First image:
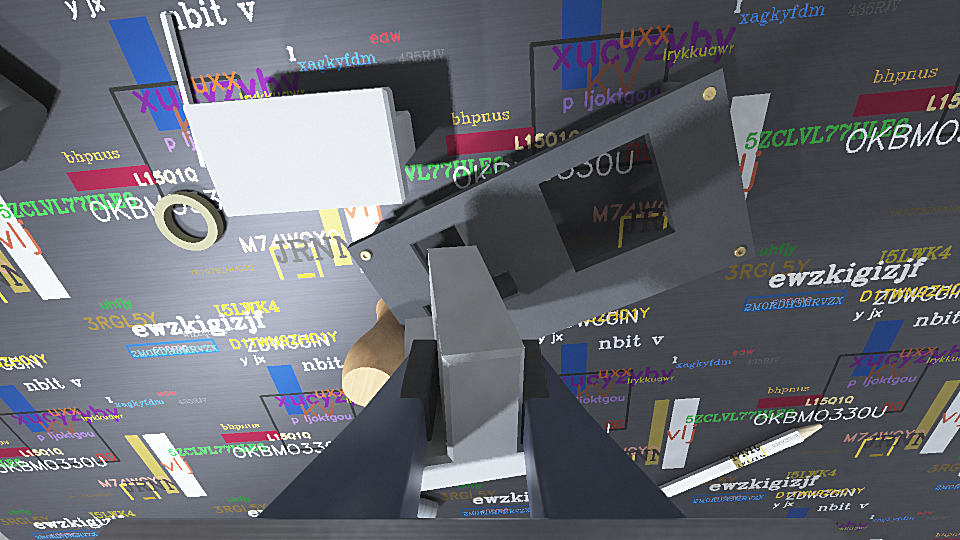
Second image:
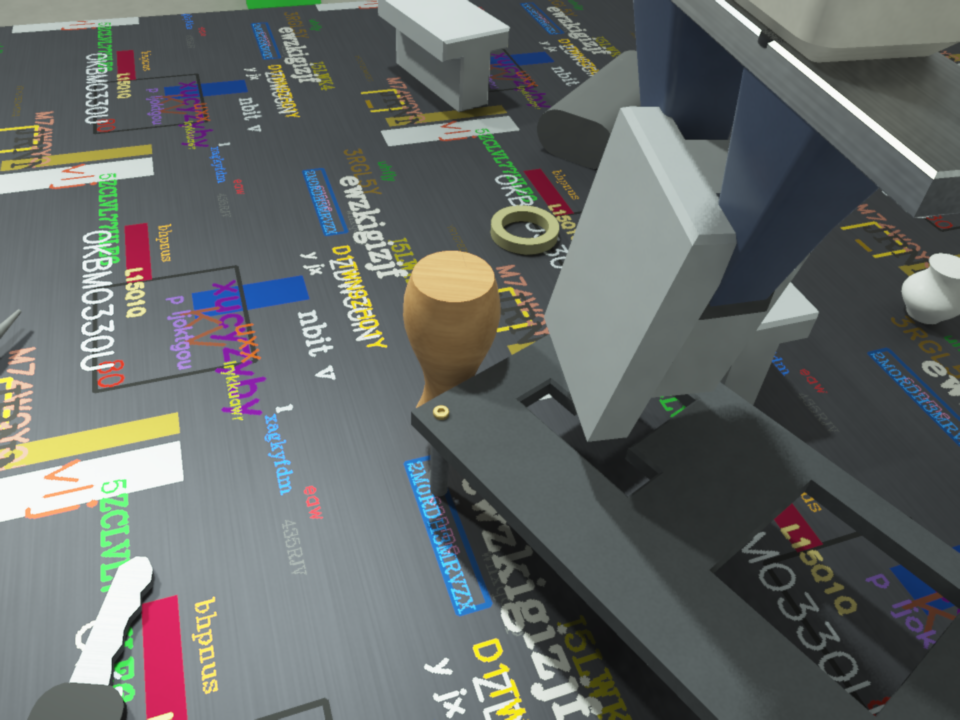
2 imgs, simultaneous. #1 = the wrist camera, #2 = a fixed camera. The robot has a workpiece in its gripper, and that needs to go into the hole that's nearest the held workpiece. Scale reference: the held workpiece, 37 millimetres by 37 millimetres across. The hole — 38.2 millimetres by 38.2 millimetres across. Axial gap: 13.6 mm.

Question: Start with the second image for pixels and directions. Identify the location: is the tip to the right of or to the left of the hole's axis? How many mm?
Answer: left, 0.2 mm

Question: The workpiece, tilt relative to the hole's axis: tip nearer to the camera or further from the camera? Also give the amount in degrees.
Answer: further, 6°

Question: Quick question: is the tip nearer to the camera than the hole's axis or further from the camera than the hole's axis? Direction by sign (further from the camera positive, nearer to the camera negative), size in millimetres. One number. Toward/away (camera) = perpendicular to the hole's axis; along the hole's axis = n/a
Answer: 0.1

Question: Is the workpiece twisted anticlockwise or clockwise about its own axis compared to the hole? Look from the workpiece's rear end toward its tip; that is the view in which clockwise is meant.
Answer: clockwise
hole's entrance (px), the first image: (456, 275)
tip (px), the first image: (453, 292)
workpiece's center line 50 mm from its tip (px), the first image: (474, 379)
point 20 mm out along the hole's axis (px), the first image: (453, 301)
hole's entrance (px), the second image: (623, 409)
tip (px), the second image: (632, 372)
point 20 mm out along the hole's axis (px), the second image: (638, 354)
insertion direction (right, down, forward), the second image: [-0.05, 0.73, 0.68]
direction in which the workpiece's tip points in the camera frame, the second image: [-0.17, 0.61, 0.77]
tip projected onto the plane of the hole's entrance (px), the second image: (622, 409)
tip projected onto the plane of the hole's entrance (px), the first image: (455, 275)
